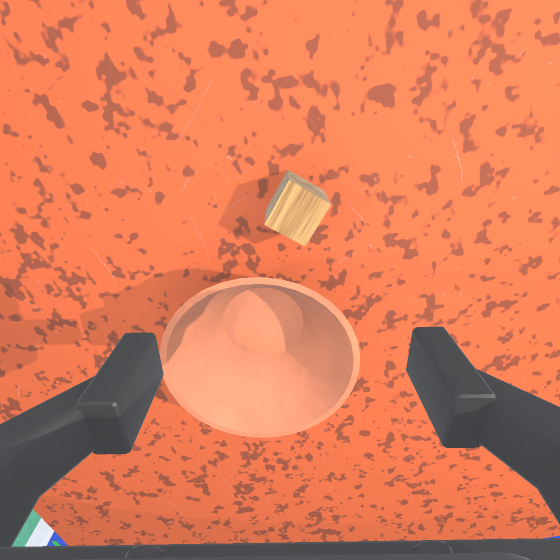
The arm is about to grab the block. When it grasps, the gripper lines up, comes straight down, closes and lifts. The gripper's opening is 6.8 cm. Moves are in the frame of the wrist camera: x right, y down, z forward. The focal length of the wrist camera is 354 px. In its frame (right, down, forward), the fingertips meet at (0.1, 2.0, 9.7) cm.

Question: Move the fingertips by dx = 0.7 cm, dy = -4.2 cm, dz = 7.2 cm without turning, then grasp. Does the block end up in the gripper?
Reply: No.
